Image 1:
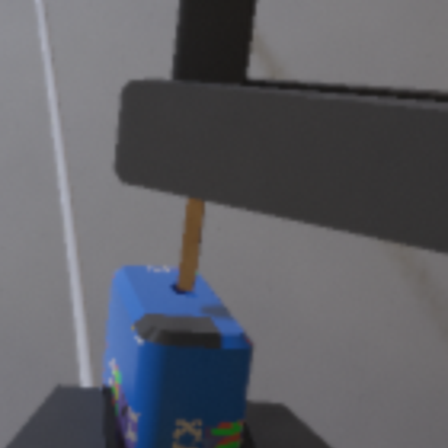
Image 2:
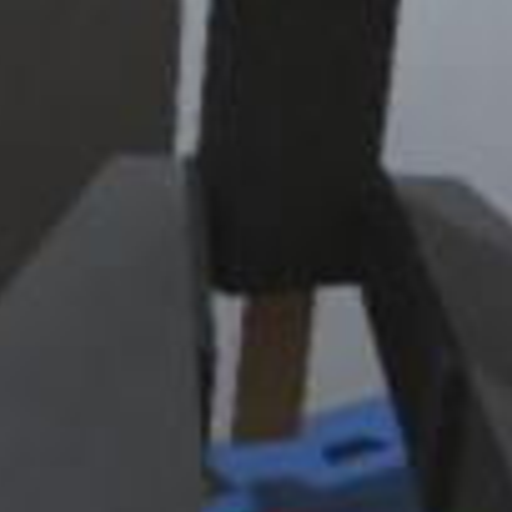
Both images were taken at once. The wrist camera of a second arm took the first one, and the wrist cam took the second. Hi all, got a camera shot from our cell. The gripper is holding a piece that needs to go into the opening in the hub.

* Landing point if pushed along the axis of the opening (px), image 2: (257, 466)
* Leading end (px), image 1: (186, 285)

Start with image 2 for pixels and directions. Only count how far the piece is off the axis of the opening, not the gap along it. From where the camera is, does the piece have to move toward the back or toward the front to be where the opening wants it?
back

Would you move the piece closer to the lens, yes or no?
No
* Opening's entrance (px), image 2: (351, 448)
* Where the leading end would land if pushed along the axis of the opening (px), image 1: (183, 307)
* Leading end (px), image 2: (260, 438)
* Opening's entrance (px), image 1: (182, 289)

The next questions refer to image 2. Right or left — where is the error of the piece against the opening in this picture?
Left
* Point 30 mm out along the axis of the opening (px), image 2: (393, 92)
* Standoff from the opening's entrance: 2.5 mm
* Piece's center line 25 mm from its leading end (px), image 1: (214, 47)
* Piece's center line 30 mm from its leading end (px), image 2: (296, 69)

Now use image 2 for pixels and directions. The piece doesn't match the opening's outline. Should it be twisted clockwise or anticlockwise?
anticlockwise

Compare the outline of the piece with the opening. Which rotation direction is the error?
Clockwise

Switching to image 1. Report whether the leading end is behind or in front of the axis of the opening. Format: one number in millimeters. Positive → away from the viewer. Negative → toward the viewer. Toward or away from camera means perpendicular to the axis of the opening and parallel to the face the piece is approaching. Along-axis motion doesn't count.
-8.7

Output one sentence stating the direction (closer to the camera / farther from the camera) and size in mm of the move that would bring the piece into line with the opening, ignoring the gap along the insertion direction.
Move it 8.7 mm farther from the camera.
